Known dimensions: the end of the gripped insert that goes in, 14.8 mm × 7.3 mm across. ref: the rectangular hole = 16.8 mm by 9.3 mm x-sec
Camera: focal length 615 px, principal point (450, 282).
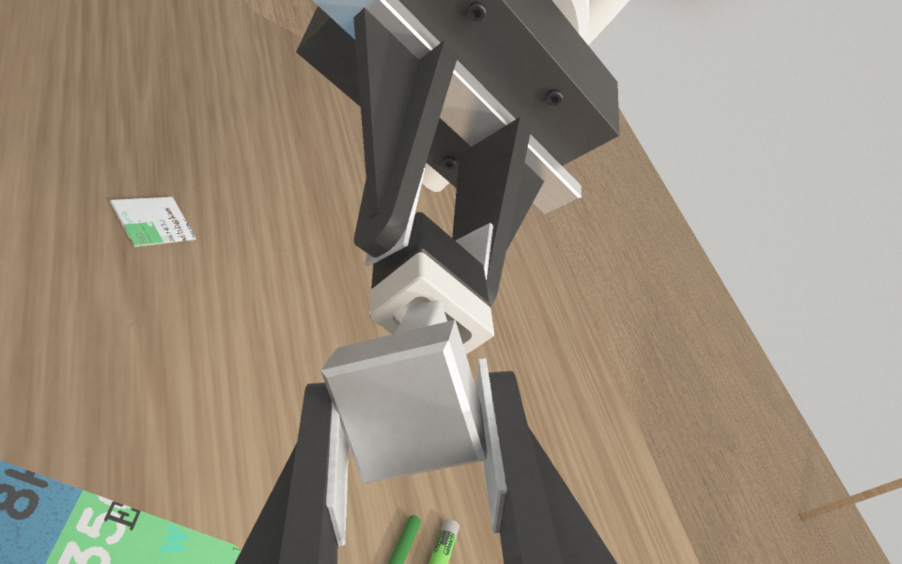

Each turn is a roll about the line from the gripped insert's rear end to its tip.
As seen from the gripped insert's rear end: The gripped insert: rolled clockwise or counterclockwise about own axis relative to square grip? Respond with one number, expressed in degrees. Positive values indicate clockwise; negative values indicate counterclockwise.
-14.8
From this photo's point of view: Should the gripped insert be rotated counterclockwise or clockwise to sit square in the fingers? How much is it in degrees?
14.8° clockwise
